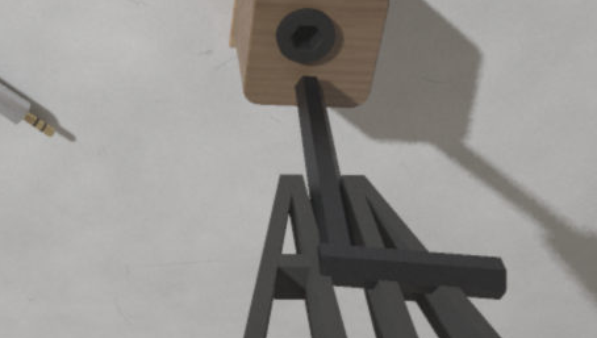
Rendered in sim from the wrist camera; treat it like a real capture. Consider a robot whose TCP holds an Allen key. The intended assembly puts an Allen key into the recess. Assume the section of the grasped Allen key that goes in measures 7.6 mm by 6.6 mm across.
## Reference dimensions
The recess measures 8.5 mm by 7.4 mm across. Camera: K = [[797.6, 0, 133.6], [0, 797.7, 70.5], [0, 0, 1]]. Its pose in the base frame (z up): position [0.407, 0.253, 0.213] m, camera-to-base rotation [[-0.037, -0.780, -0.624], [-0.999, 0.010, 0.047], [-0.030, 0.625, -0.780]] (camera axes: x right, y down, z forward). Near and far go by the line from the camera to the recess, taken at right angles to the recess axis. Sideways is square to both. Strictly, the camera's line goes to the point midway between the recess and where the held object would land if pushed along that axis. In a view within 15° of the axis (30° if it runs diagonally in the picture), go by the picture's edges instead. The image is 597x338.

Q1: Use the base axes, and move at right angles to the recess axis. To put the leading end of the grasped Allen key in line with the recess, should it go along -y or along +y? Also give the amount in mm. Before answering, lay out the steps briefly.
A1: Move right ≈ 3.2 mm, along [0.32, -0.95, -0.05]
Move farther from the camera ≈ -14.5 mm, along [-0.94, -0.32, 0.11]
y: 3.2 × -0.95 + -14.5 × -0.32 = 1.6 mm
Answer: +y, 1.6 mm
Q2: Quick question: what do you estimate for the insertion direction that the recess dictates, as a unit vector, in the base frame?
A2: [-0.12, 0.01, -0.99]
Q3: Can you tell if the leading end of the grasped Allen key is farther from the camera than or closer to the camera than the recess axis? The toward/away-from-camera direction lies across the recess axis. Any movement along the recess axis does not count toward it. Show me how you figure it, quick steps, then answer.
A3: Leading end at (308, 86), recess at (306, 38)
Gap along the axis ≈ 1.0 mm
Pushed straight in, it lands at (307, 84)
Its miss has a component of 44.5 px farther from the camera
Scale that way ≈ 3.07 px/mm
Offset = 44.5 / 3.07 = 14.5 mm
Answer: farther
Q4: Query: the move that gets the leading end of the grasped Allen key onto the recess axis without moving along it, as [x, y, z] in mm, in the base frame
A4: [14.6, 1.6, -1.8]
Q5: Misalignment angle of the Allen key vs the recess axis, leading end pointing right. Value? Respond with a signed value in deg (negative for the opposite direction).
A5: +3
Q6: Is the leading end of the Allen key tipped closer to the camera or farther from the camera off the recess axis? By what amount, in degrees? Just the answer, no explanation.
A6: farther, 10°
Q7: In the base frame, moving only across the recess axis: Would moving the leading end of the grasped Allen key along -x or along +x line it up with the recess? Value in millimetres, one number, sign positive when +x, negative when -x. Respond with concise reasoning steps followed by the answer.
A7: Move right ≈ 3.2 mm, along [0.32, -0.95, -0.05]
Move farther from the camera ≈ -14.5 mm, along [-0.94, -0.32, 0.11]
x: 3.2 × 0.32 + -14.5 × -0.94 = 14.7 mm
Answer: +14.7
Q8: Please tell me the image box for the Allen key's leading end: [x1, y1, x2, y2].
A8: [297, 76, 319, 95]
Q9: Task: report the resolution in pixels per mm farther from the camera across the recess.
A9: 3.2
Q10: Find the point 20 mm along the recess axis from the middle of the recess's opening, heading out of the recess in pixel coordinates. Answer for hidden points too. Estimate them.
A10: (318, 77)
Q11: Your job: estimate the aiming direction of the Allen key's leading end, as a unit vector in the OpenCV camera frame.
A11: [0.13, -0.39, 0.91]
